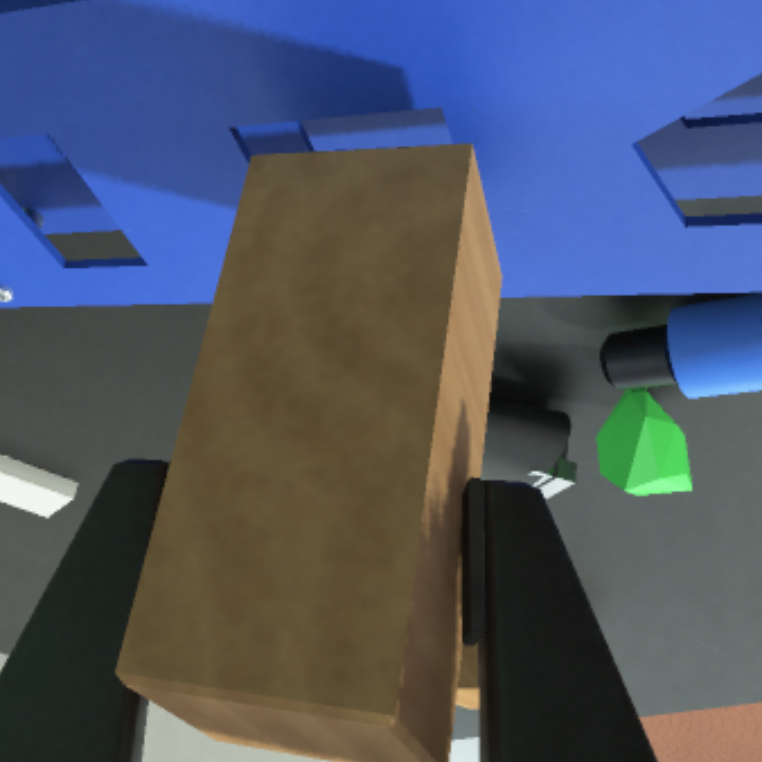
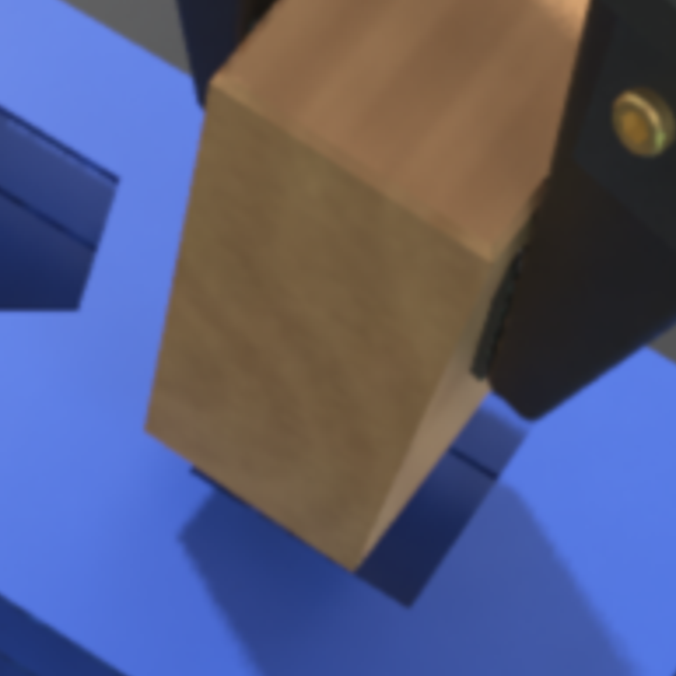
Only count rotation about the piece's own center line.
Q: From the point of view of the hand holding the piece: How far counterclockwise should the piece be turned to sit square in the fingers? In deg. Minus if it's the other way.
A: -16
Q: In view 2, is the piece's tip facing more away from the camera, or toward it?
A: away
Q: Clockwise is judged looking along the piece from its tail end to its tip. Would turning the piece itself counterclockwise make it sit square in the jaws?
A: no
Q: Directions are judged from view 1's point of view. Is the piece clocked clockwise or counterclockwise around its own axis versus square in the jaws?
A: counterclockwise
